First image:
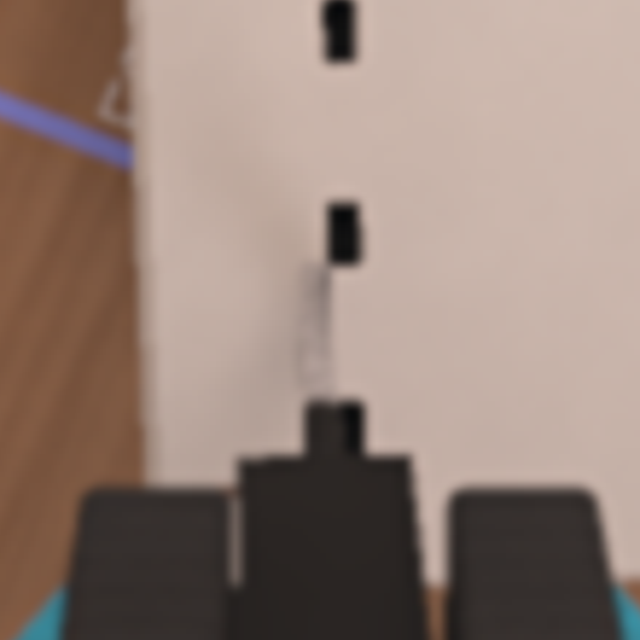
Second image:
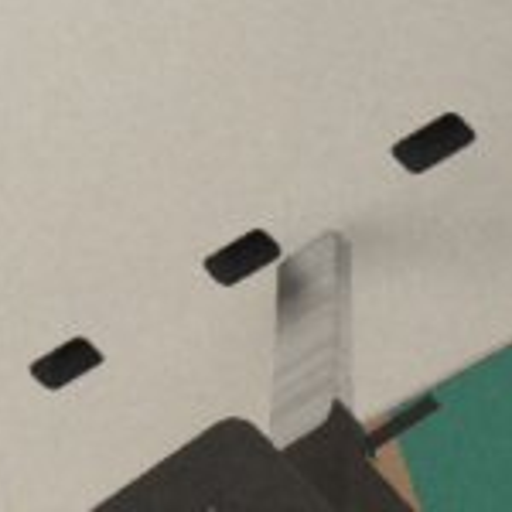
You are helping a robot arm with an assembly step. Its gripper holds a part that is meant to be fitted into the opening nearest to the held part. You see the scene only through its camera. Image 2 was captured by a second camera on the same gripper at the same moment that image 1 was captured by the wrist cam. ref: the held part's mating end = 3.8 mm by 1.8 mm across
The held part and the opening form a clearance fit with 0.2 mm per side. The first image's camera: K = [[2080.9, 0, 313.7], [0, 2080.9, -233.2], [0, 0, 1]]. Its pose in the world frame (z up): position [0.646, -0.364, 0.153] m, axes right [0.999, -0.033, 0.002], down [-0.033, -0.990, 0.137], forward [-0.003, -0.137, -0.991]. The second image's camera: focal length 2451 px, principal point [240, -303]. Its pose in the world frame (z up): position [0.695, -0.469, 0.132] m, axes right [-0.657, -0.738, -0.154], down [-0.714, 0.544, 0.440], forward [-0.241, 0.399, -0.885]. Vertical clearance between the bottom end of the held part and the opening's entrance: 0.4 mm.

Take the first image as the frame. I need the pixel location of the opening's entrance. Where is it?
[344, 233]

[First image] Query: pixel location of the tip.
[314, 290]

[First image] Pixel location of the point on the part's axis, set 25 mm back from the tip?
[326, 583]

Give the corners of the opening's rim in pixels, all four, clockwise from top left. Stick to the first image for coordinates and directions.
[325, 200], [361, 199], [363, 267], [326, 268]

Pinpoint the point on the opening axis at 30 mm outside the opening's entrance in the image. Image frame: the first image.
[355, 484]

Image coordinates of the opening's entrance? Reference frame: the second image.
[242, 257]

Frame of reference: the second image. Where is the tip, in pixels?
[314, 258]

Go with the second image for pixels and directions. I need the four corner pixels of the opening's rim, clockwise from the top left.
[197, 262], [259, 224], [287, 253], [225, 290]

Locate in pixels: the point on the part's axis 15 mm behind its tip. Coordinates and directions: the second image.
[310, 452]

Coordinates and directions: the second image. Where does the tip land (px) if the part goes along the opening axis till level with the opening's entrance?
[315, 252]

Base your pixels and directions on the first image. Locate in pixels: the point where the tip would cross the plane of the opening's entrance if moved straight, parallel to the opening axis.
[314, 287]

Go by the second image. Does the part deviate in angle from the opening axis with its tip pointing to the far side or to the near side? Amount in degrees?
Far side, 8°

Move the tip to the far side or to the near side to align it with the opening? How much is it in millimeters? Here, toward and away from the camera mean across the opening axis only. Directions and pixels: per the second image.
Far side, 1.3 mm

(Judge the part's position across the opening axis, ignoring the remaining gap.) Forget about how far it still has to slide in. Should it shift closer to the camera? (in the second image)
No

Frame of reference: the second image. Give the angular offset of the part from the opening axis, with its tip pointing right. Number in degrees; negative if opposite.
-5

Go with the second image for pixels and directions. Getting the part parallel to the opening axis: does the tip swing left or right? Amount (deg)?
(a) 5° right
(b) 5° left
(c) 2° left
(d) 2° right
a
